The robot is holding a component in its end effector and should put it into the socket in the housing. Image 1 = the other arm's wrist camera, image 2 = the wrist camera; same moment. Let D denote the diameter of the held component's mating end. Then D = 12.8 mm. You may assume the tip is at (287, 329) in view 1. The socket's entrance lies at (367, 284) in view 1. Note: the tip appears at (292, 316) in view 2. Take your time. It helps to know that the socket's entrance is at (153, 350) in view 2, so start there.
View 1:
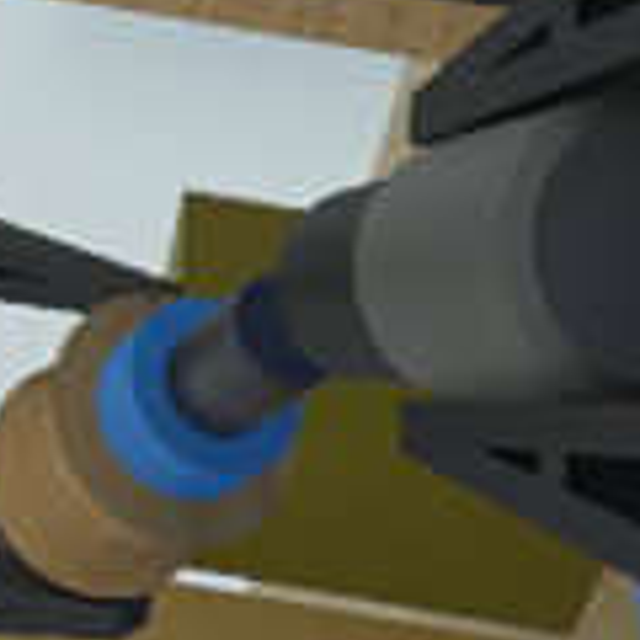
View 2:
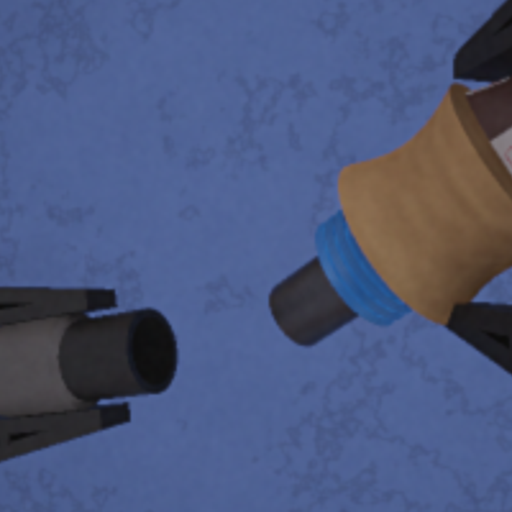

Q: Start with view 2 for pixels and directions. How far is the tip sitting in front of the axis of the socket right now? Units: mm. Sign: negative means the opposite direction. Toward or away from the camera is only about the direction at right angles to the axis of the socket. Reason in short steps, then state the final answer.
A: View 2: tip at (292, 316), socket at (153, 350)
View 1: tip at (287, 329), socket at (367, 284)
Let g be the gap along the axis, d the offset away from view 2's camera, and s the offset downward in view 2
s ≈ -2.5 mm
In view 2 it looks 25.6 mm out along the axis: 0.81 g + 0.58 d + 0.01 s = 25.6
In view 1 it looks 8.4 mm out along the axis: 0.44 g - 0.88 d - 0.16 s = 8.4
Solving: g = 28.1 mm, d = 5.0 mm
Answer: -5.0

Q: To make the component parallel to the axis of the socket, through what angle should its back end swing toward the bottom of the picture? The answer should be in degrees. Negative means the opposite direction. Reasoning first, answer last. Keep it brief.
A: Tip at (292, 316)
30 mm back along its center line: (424, 226)
If it were straight, that would be at (457, 291)
The difference has a component of 68.6 px toward the top of the picture
At about 6.18 px/mm, that's 68.6 / 6.18 = 11.1 mm
Its back end leans asin(11.1 / 30) = 22° that way, so its tip points toward the bottom of the picture
Answer: 22

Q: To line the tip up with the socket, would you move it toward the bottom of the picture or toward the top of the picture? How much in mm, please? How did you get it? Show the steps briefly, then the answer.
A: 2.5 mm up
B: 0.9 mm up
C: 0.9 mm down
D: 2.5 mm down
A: Tip at (292, 316), socket at (153, 350)
Gap along the axis ≈ 28.0 mm
Pushed straight in, it lands at (166, 335)
Its miss has a component of 13.0 px toward the top of the picture
Scale that way ≈ 5.18 px/mm
Offset = 13.0 / 5.18 = 2.5 mm
Answer: D

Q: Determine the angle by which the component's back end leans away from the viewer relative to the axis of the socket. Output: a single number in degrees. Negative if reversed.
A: -8
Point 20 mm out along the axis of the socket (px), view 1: (274, 297)
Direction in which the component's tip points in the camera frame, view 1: [0.35, -0.40, -0.85]
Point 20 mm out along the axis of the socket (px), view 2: (243, 337)
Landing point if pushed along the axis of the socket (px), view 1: (420, 317)

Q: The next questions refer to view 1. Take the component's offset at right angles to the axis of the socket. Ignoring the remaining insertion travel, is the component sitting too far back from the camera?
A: Yes.

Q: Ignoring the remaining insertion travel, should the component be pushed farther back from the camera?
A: No.
